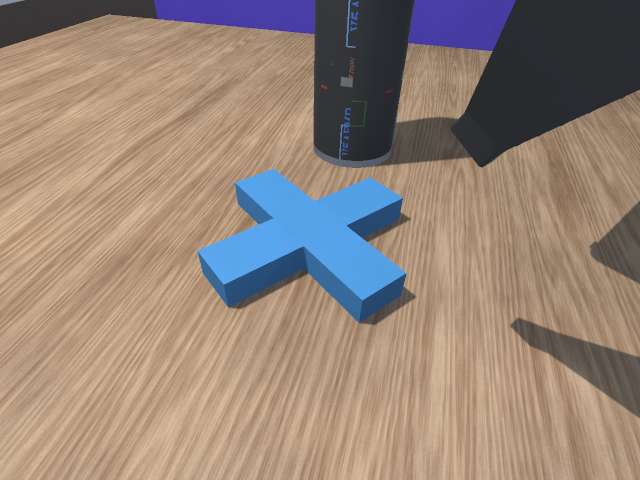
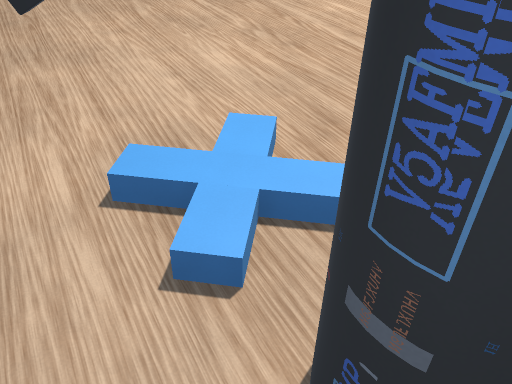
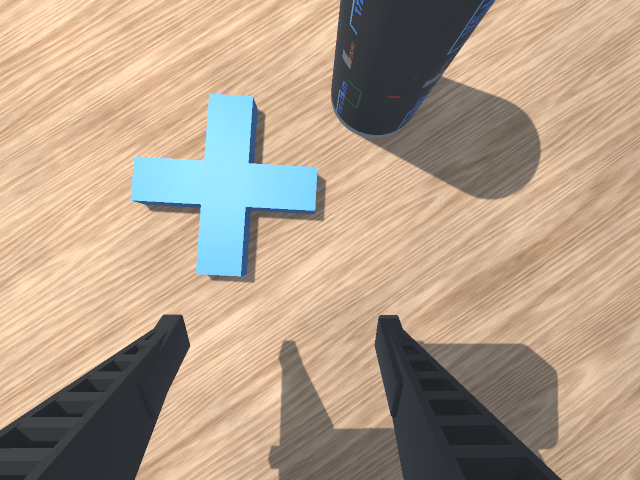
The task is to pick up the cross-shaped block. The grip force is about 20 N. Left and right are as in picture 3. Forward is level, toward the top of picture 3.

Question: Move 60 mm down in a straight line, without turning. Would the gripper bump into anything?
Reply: No
